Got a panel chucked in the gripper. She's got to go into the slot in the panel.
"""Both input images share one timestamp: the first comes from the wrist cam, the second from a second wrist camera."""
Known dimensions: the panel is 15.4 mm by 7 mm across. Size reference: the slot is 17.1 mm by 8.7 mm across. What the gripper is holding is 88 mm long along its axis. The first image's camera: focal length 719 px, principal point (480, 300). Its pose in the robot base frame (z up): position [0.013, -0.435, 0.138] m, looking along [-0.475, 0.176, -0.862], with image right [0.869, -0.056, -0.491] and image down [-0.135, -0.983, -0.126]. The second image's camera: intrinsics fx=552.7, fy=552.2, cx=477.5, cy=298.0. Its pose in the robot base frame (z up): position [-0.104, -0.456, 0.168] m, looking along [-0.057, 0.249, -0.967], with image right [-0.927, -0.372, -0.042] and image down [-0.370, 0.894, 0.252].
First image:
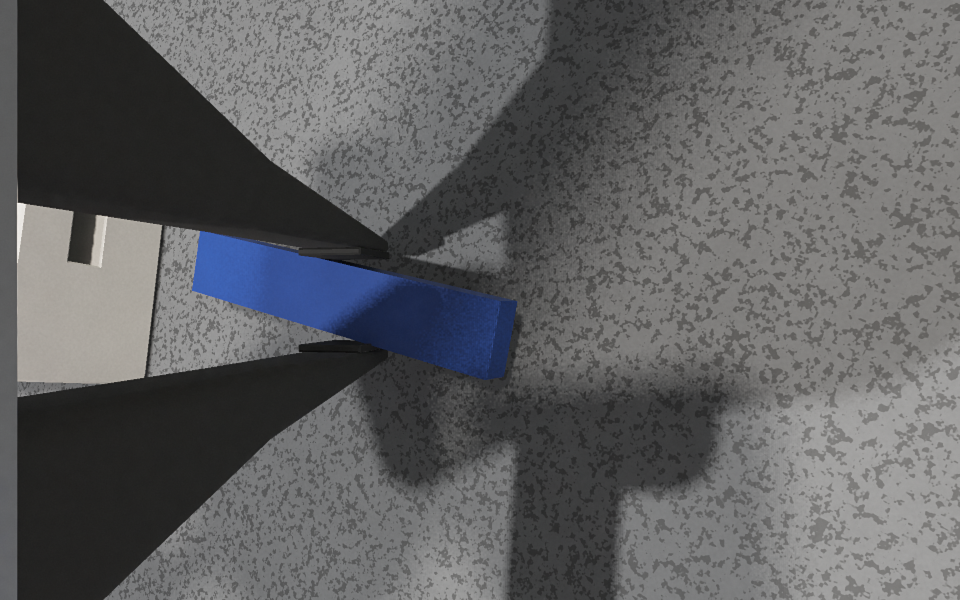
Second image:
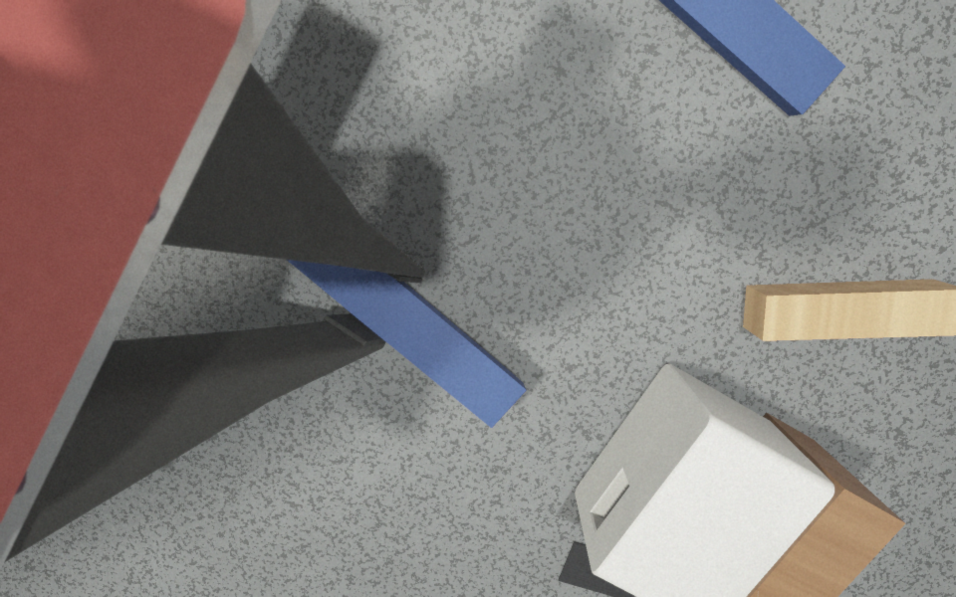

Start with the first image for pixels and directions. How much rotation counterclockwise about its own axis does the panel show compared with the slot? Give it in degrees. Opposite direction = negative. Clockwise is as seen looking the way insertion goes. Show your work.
Across its leading end, its midline runs from (203, 290) to (211, 231)
Matched to the slot, that would run from (199, 290) to (214, 231)
So it's rolled about 7° counterclockwise
=> 7
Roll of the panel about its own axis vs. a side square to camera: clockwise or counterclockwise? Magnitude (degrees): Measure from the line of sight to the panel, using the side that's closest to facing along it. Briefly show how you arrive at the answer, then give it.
Across its leading end, its midline runs from (203, 290) to (211, 231)
Square to the camera, that would run from (198, 290) to (215, 232)
So it's rolled about 10° counterclockwise
=> counterclockwise, 10°
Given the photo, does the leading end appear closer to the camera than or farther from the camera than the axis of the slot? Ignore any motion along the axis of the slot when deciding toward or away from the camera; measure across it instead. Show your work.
The first image: leading end at (207, 261), slot at (88, 232)
The second image: leading end at (508, 405), slot at (608, 499)
Let g be the gap along the axis, d the offset away from the first image's camera, and s the offset downward in the first image
s ≈ 9.1 mm
In the first image it looks 25.7 mm out along the axis: 0.53 g + 0.85 d - 0.03 s = 25.7
In the second image it looks 36.7 mm out along the axis: 0.9 g + 0.43 d - 0.09 s = 36.7
Solving: g = 38.6 mm, d = 6.5 mm
=> farther
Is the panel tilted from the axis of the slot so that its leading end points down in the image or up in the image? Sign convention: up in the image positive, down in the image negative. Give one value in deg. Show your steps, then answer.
Leading end at (207, 261)
50 mm back along its center line: (353, 300)
If it were straight, that would be at (361, 255)
The difference has a component of 43.8 px down in the image
At about 4.53 px/mm, that's 43.8 / 4.53 = 9.7 mm
Its tail end leans asin(9.7 / 50) = 11° that way, so its leading end points up in the image
=> 11
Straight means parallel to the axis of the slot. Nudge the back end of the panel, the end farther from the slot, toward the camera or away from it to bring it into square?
Away from it
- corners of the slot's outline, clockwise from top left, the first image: (76, 198), (107, 206), (99, 266), (68, 260)
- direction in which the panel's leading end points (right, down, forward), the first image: [-0.84, -0.20, 0.51]
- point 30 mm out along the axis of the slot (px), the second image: (521, 452)
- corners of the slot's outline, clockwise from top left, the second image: (622, 469), (628, 486), (595, 530), (590, 511)
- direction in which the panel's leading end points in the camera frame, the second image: [0.75, 0.65, 0.14]
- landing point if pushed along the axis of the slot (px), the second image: (616, 465)
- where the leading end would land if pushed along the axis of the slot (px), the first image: (113, 264)
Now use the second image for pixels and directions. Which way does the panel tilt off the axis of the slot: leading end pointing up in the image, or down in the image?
down
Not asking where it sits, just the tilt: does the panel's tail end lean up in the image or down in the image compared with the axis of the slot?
up
